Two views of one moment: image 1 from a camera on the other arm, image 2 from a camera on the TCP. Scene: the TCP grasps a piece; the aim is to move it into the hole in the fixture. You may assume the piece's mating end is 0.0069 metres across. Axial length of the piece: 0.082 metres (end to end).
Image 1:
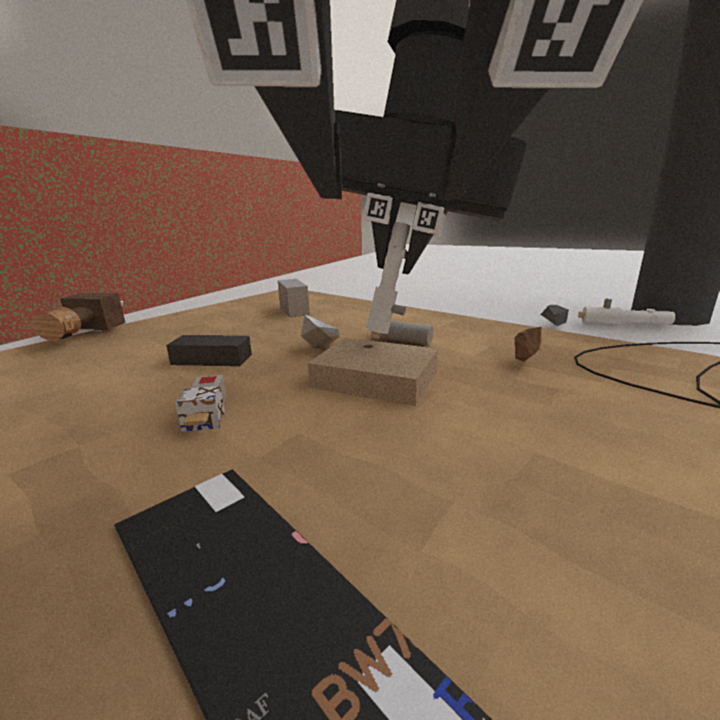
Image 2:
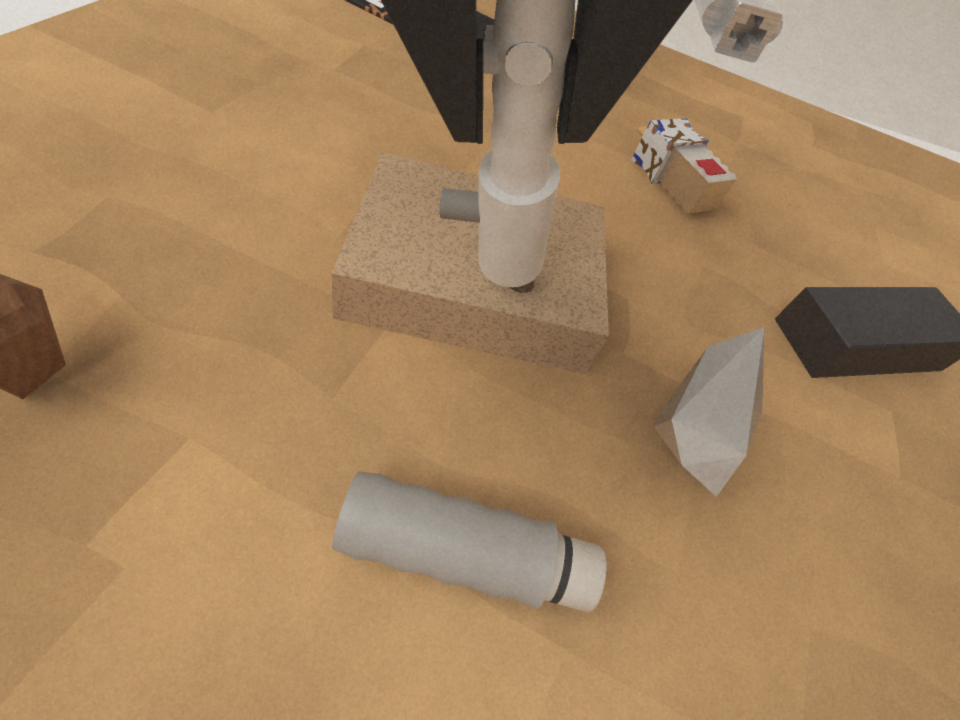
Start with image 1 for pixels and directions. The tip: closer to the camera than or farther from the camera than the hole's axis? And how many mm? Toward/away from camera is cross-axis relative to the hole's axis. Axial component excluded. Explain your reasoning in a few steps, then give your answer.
Image 1: tip at (375, 337), hole at (368, 346)
Image 2: tip at (509, 269), hole at (520, 282)
Let g be the gap along the axis, d the offset away from image 1's camera, and s the offset to the right in image 1
s ≈ 5.3 mm
In image 1 it looks 6.7 mm out along the axis: 0.94 g + 0.34 d = 6.7
In image 2 it looks 2.1 mm out along the axis: 0.73 g - 0.58 d - 0.36 s = 2.1
Solving: g = 6.6 mm, d = 1.4 mm
So: farther, 1.4 mm
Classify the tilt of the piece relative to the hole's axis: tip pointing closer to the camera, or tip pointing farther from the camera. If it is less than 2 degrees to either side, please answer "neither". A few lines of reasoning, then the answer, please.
If it were straight, the piece would be seen about 72° from end-on
It's seen about 82° from end-on
Its top leans 82 - 72 = 10° farther from the camera, so its tip points closer to the camera
So: closer
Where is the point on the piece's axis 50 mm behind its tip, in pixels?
(391, 269)
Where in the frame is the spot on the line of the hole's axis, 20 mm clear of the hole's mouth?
(367, 320)
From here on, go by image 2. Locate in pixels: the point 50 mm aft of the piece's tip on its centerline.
(524, 117)
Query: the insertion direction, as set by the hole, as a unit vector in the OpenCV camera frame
[-0.20, 0.58, 0.79]
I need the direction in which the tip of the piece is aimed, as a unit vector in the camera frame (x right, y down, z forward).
[0.00, 0.40, 0.92]
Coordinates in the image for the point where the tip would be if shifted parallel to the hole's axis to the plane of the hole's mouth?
(504, 287)
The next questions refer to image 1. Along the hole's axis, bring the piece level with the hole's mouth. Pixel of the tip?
(375, 345)
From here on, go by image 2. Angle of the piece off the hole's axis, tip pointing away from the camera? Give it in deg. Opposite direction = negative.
+16
